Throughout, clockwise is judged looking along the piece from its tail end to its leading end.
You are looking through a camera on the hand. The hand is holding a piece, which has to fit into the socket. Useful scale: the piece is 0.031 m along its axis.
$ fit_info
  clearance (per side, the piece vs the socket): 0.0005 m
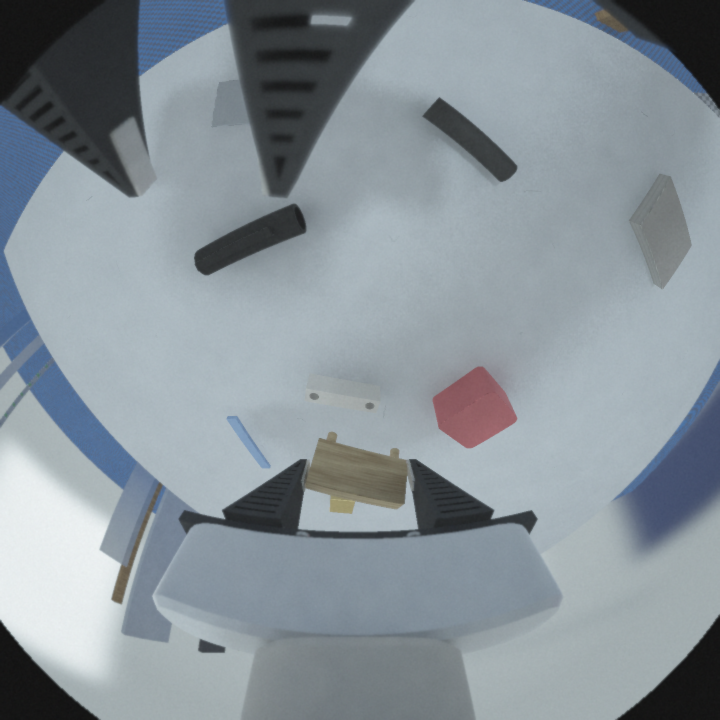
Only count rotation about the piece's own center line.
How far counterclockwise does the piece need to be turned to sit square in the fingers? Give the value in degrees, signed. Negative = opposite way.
13.1

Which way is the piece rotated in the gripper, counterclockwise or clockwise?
clockwise
